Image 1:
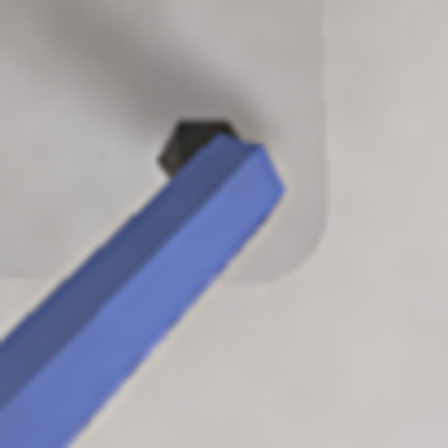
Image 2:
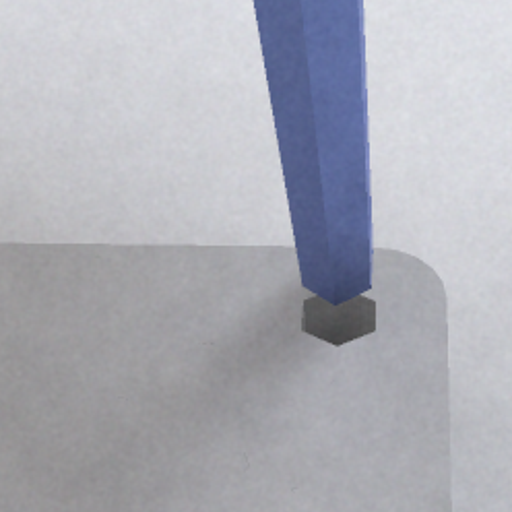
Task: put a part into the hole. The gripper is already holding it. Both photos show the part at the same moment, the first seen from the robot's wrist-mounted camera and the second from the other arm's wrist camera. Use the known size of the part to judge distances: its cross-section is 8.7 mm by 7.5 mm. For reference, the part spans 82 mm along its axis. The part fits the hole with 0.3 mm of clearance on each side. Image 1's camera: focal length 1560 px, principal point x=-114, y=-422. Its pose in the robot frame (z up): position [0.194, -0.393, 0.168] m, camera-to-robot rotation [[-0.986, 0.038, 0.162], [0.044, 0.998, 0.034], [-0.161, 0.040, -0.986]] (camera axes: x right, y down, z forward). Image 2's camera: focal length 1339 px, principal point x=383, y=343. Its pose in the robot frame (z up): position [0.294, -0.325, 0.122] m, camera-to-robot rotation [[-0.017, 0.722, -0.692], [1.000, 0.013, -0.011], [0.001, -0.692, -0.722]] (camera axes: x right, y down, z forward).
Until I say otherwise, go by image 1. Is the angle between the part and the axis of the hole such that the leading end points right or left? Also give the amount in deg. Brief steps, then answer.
Leading end at x=241, y=179
30 mm back along its center line: x=100, y=325
If it were straight, that would be at x=266, y=350
The difference has a component of 163.9 px left
At about 13.47 px/mm, that's 163.9 / 13.47 = 12.2 mm
Its rear end leans asin(12.2 / 30) = 24° that way, so its leading end points right
Final answer: right, 24°
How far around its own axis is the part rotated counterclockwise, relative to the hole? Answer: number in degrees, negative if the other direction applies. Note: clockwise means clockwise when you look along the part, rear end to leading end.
-2
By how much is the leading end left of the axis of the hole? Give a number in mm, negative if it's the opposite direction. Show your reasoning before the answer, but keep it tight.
Leading end at x=241, y=179, hole at x=205, y=161
Gap along the axis ≈ 4.1 mm
Pushed straight in, it lands at x=238, y=161
Its miss has a component of 32.6 px right
Scale that way ≈ 10.65 px/mm
Offset = 32.6 / 10.65 = 3.1 mm
Final answer: -3.1
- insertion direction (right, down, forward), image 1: [0.16, -0.04, 0.99]
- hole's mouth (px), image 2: x=338, y=315
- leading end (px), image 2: x=337, y=269
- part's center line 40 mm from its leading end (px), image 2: x=318, y=77
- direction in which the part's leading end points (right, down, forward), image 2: [0.01, 0.34, 0.94]
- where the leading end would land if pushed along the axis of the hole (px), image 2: x=338, y=296
